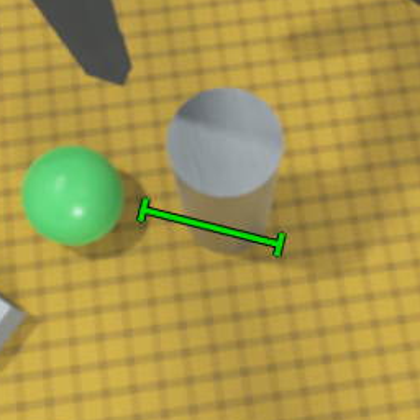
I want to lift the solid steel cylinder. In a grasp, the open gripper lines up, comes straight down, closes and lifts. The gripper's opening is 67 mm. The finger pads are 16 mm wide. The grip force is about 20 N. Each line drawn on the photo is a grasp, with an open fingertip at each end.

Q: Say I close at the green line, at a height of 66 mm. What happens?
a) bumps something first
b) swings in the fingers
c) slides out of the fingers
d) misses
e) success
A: c
